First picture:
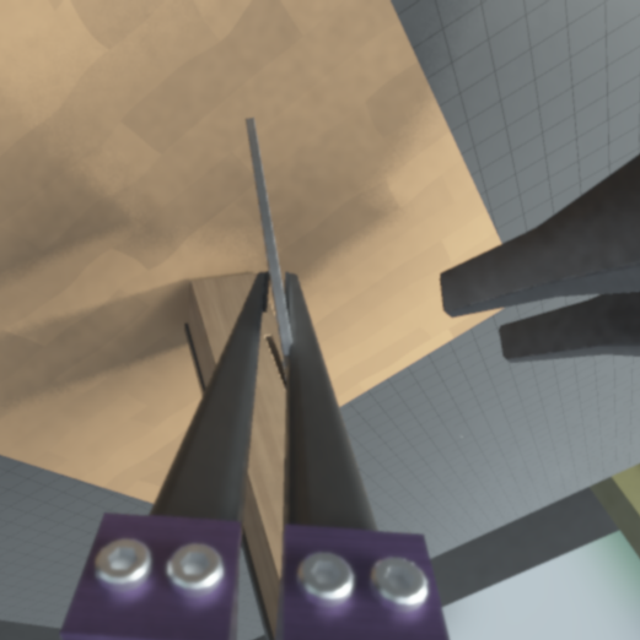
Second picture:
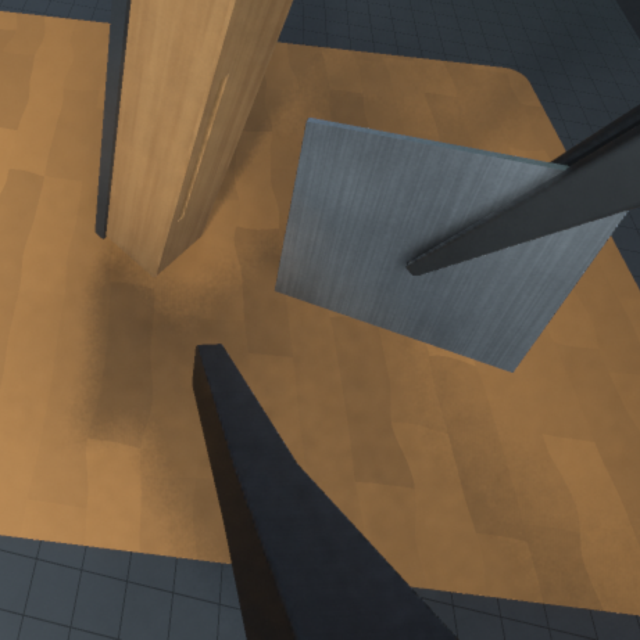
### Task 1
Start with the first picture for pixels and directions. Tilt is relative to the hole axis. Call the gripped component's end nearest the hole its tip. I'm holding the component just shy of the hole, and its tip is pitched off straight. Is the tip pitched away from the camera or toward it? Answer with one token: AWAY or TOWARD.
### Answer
AWAY

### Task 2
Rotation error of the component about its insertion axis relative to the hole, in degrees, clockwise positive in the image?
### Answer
+8

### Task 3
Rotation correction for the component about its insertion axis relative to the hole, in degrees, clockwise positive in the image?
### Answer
-8

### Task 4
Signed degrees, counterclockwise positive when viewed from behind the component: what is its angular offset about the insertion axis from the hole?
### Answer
-8

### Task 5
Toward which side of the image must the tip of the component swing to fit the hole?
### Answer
Left

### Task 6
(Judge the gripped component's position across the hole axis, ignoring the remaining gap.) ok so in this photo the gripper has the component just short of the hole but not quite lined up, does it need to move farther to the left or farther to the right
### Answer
farther to the right

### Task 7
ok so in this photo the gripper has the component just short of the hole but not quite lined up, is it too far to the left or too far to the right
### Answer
too far to the left

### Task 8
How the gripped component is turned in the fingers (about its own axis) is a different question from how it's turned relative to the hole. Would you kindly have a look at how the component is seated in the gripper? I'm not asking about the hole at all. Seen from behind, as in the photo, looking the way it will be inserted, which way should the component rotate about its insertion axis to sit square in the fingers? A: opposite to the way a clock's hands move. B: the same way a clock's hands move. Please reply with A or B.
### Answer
B

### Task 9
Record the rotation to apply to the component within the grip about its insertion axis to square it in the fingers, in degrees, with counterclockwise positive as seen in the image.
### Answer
-11°

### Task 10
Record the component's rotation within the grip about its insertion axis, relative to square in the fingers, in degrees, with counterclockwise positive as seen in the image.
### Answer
+11°
